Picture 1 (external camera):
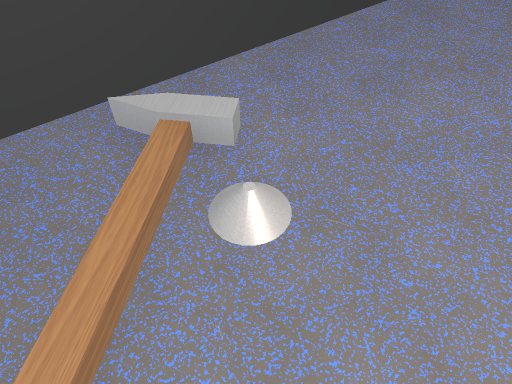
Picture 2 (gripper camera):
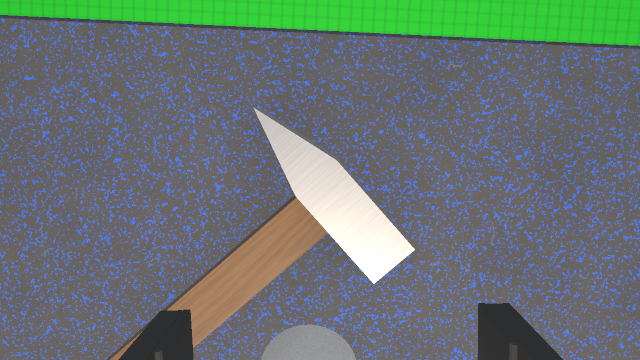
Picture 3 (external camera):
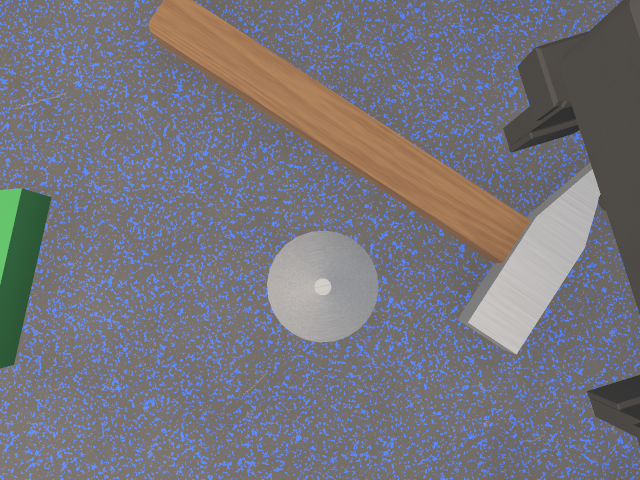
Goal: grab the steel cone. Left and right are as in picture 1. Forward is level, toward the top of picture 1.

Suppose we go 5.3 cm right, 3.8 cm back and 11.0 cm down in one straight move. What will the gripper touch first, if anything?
Nothing
